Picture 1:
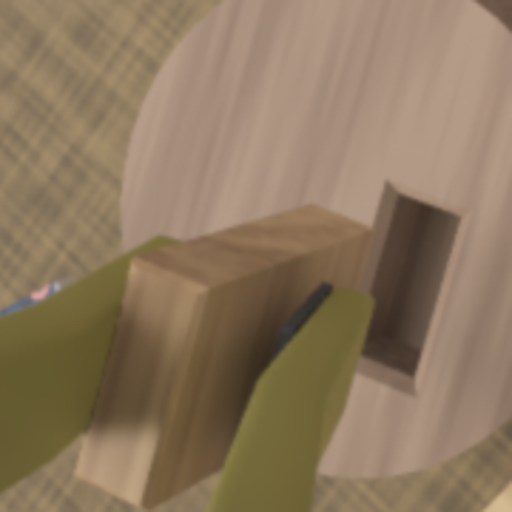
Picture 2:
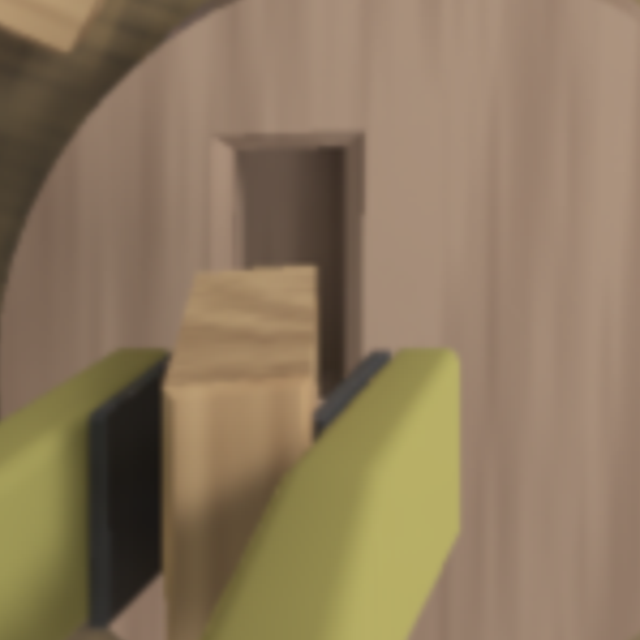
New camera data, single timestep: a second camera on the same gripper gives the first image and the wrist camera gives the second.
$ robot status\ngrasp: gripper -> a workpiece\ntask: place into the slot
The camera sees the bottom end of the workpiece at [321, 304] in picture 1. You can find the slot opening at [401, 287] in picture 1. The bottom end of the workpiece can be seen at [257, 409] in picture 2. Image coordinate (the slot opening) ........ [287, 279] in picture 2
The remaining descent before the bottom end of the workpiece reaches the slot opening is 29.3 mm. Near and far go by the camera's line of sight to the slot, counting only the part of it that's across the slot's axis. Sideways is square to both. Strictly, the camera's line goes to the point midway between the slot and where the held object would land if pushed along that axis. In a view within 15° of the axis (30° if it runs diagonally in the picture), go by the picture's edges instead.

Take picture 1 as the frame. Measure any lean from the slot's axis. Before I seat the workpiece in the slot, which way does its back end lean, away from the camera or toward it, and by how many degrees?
Away from the camera, by 3 degrees.

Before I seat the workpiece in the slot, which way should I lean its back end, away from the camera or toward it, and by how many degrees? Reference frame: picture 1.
Toward the camera, by 3 degrees.

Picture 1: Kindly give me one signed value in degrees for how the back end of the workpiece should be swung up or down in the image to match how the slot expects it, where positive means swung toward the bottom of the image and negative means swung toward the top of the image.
+2°

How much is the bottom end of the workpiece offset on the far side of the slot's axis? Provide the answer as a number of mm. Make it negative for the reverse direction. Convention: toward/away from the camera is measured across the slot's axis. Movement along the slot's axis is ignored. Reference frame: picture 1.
-3.7

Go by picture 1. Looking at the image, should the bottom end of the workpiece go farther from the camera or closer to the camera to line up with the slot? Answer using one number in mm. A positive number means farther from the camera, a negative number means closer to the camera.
3.7

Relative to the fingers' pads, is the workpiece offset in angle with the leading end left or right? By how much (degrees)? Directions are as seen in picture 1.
Right, 17 degrees
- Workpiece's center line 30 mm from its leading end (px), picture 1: [184, 364]
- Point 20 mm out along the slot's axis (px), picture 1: [341, 319]
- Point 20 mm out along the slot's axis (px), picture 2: [271, 330]
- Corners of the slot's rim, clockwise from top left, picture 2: [231, 153], [345, 149], [343, 403], [229, 410]
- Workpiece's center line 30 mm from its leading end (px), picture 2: [243, 520]
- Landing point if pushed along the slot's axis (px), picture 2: [283, 324]
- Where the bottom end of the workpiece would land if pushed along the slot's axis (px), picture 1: [412, 260]
